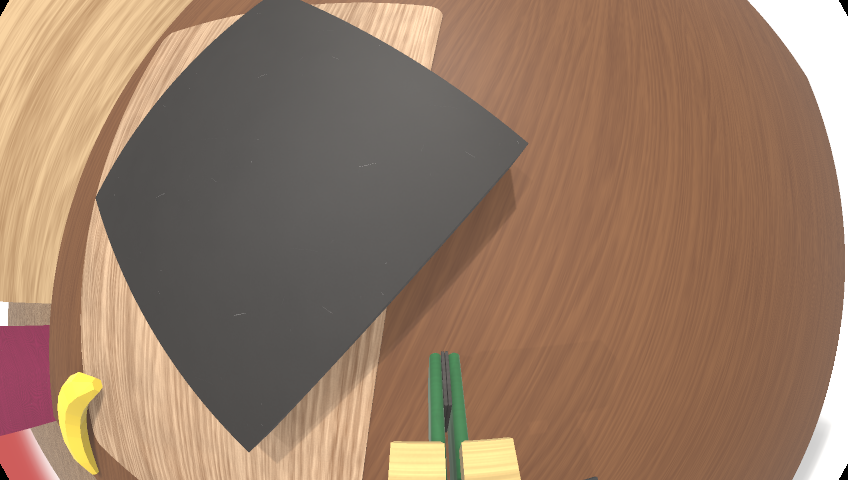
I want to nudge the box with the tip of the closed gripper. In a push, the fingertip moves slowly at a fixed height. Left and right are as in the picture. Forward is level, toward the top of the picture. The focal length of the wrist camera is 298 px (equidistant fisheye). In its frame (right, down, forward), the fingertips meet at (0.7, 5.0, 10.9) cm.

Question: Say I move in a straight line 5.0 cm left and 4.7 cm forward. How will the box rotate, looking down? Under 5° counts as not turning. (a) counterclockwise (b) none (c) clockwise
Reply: b

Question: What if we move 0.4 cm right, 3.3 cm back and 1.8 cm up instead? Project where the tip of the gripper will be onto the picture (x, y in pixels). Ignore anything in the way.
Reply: (456, 462)

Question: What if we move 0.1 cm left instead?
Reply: (441, 368)

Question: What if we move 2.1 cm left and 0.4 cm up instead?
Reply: (387, 371)

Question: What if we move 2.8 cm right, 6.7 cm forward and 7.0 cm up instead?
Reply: (601, 110)
